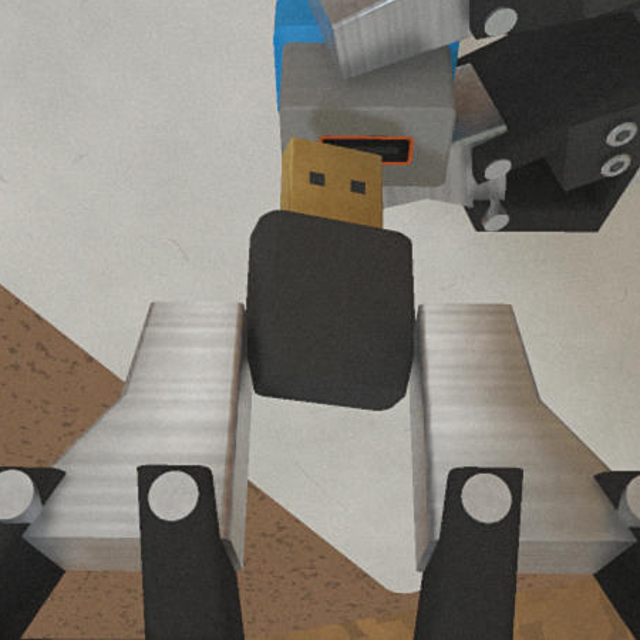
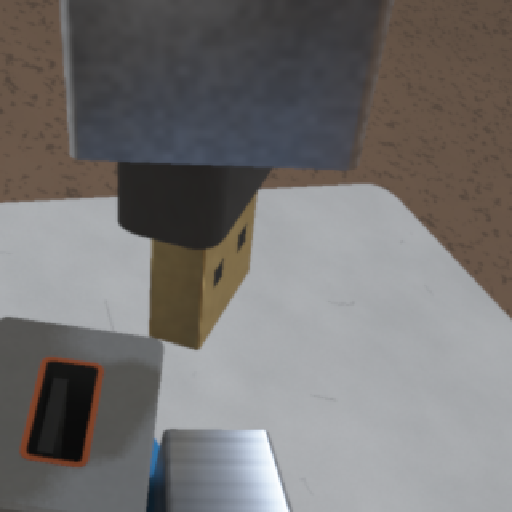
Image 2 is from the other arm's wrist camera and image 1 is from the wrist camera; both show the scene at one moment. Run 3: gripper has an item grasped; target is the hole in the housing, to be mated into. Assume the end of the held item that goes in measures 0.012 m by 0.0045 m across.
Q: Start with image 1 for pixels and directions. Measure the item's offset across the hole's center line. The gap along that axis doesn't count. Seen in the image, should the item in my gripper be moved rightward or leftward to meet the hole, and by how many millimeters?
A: Rightward, 4.5 mm

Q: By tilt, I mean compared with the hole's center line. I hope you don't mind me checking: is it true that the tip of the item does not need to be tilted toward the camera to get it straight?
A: Yes

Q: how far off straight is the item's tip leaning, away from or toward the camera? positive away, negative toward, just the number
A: -5.9°

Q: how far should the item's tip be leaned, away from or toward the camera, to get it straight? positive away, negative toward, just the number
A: +5.9°

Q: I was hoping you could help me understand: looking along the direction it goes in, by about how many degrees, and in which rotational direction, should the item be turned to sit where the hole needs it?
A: 18.9° counterclockwise

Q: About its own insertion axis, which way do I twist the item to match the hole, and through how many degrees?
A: Counterclockwise, through 18.9 degrees.

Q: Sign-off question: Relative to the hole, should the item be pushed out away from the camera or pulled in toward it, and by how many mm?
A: Out away from the camera, 10.5 mm

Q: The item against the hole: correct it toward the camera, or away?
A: away

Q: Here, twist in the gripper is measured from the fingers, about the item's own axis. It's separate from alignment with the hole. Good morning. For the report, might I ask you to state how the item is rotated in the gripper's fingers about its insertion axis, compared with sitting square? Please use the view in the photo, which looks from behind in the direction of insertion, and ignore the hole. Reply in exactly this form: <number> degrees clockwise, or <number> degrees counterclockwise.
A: 18.9 degrees clockwise

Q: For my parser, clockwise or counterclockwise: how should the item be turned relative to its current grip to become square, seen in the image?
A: counterclockwise

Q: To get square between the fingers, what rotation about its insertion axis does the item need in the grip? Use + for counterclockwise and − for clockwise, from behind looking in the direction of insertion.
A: 18.9°
